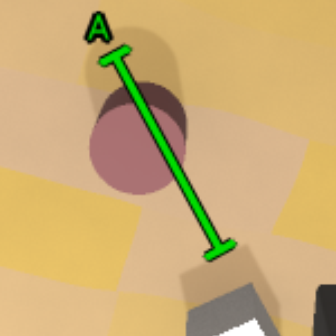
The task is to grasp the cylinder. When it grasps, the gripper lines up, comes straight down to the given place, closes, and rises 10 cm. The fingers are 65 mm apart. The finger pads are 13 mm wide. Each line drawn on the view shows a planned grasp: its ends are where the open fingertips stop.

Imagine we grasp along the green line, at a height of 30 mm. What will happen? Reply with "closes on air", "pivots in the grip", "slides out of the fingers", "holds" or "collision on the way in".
closes on air
